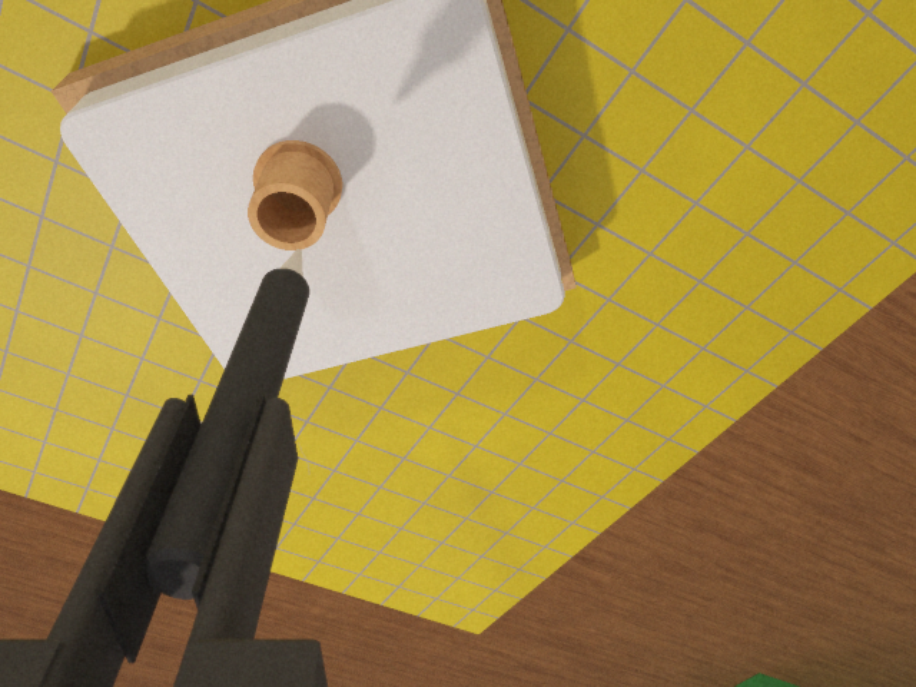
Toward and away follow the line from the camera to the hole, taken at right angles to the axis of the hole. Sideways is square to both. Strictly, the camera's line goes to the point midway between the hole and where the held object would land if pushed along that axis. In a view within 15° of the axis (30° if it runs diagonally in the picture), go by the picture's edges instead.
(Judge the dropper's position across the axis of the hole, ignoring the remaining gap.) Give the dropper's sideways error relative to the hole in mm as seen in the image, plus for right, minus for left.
+5 mm
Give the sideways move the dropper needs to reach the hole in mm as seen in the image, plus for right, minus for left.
-5 mm
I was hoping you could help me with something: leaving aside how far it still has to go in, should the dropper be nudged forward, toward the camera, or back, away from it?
back
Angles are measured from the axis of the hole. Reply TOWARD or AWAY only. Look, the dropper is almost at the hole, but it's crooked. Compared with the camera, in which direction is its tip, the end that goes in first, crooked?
AWAY
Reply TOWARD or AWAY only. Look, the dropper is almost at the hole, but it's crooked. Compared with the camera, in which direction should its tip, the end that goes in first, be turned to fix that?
TOWARD
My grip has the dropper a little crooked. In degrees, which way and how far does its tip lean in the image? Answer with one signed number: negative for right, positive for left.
-2°
